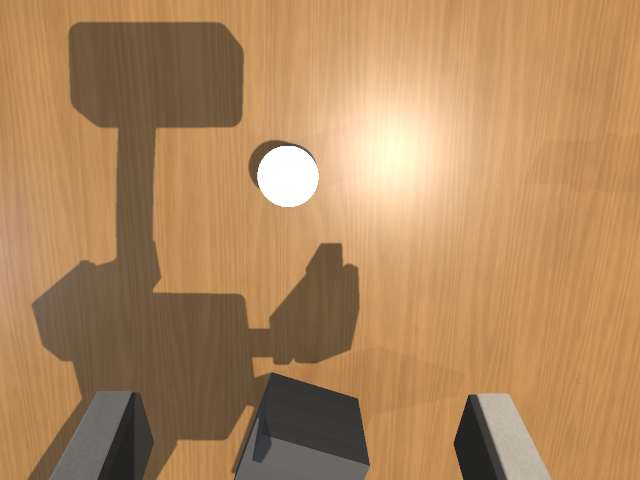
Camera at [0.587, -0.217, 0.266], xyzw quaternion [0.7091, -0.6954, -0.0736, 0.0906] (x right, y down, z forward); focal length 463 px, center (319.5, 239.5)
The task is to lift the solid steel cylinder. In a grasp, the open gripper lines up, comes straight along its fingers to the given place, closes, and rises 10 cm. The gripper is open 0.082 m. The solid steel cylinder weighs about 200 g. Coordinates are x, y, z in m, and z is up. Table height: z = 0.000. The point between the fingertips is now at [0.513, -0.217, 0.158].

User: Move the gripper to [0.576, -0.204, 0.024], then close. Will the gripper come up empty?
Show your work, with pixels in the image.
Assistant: Open fingertips: [203, 148] and [363, 152]
Their height above the table: 0.024 m
Way in: clear.
The fingers overlap it by 0.017 m from their tips.
Width at the pads: 0.029 m
Once gripped, the pads press on it head-on.
Weight: about 200 g
Center of mass: [289, 173]
The pads can hold that.
Answer: No

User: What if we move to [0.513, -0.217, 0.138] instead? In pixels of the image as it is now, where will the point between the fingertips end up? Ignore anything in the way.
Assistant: [305, 378]

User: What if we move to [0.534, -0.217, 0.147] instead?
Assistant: [306, 327]

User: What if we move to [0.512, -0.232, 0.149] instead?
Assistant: [356, 401]

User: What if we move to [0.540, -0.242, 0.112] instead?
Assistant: [377, 270]
